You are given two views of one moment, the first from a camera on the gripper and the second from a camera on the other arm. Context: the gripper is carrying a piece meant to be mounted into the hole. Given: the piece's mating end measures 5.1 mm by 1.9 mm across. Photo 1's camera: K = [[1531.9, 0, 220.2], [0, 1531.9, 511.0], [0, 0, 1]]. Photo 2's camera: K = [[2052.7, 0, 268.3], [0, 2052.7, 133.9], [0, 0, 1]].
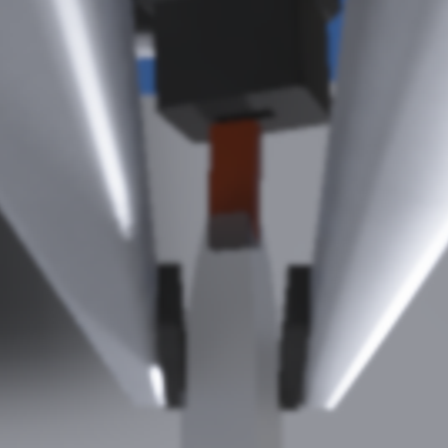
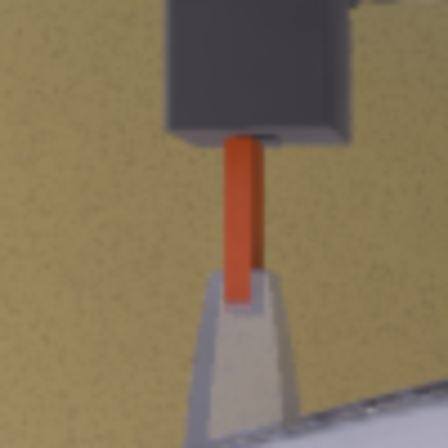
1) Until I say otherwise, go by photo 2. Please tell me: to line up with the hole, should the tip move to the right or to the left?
right
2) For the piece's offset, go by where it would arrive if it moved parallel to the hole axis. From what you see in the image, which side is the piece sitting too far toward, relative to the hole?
The left
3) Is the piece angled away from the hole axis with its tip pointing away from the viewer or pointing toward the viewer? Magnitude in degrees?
away, 3°
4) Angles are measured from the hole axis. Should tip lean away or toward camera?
toward
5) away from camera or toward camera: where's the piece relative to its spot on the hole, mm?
toward camera, 1.3 mm
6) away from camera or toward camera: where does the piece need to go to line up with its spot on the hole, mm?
away from camera, 1.3 mm
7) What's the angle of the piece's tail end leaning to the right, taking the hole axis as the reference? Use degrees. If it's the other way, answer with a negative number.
0
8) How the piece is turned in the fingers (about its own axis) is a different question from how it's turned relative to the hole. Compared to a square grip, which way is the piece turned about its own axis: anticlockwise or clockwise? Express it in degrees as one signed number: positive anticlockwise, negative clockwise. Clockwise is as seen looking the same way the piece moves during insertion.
22
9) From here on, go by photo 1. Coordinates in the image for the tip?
(235, 124)
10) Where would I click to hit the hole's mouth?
(245, 117)
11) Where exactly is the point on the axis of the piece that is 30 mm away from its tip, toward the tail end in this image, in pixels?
(232, 418)
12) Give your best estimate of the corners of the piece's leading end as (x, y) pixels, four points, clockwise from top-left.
(208, 124), (255, 119), (262, 124), (215, 130)
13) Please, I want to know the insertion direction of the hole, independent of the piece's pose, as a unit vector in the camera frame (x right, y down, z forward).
[-0.04, -1.00, 0.08]
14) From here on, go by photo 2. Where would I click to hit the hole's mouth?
(260, 138)
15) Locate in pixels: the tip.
(244, 140)
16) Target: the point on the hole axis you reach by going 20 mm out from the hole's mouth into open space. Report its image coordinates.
(260, 411)
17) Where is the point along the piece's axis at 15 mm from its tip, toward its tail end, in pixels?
(244, 346)
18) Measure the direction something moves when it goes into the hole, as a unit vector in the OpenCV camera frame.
[0.00, -1.00, 0.09]
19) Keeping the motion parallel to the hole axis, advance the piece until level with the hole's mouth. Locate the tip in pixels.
(244, 136)
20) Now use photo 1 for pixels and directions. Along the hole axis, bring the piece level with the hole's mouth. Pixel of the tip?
(235, 122)
